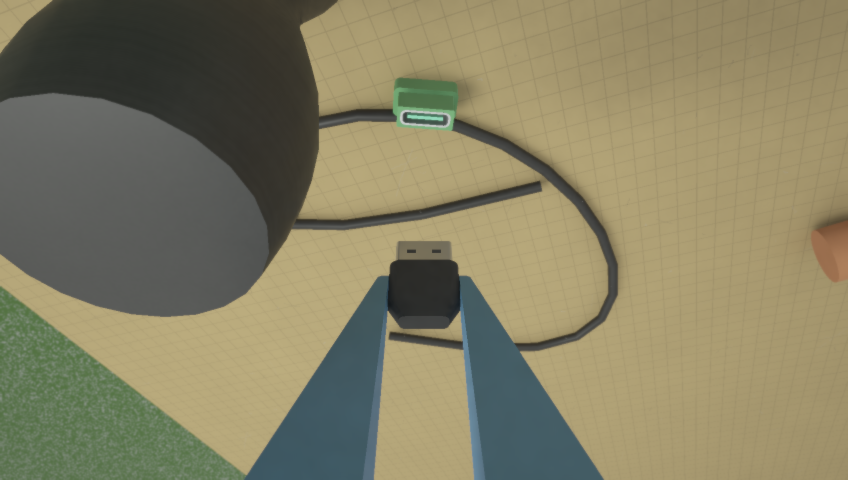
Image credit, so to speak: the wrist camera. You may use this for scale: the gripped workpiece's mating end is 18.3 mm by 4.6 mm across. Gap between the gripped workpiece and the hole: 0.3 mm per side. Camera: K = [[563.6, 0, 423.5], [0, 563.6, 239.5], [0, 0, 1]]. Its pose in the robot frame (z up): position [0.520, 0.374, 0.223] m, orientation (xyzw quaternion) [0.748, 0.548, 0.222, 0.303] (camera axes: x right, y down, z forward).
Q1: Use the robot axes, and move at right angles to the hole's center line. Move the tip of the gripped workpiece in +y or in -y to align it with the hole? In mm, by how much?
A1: 2 mm +y
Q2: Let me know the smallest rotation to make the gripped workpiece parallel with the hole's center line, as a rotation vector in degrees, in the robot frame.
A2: [0, 0, 0]
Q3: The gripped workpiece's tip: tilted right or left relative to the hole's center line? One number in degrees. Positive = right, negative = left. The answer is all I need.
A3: 0
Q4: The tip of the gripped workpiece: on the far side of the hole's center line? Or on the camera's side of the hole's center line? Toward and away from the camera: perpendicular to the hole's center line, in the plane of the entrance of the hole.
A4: Far side
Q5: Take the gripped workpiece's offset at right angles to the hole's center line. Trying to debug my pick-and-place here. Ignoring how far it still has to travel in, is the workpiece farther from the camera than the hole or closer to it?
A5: Farther
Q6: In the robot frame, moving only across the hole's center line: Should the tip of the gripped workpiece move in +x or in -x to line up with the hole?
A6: -x
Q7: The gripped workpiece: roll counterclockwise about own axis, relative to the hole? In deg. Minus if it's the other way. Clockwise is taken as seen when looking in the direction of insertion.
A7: 5
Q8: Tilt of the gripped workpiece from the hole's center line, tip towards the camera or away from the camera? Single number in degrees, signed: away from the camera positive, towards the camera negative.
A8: 0
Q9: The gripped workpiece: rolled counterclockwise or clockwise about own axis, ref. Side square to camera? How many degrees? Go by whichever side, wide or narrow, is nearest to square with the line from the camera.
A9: 0°
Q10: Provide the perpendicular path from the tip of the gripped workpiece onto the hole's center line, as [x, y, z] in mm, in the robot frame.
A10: [-5.2, 2.2, 0.0]
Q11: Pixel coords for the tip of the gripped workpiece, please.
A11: (424, 245)
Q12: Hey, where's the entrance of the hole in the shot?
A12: (425, 118)
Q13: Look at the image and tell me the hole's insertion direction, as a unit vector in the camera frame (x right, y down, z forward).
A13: [0.00, -0.70, 0.72]
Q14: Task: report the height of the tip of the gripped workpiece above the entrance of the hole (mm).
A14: 69
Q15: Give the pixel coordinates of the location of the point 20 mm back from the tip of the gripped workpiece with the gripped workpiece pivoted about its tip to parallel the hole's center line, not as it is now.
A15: (424, 290)
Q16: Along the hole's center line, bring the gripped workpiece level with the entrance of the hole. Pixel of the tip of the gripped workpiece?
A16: (424, 130)
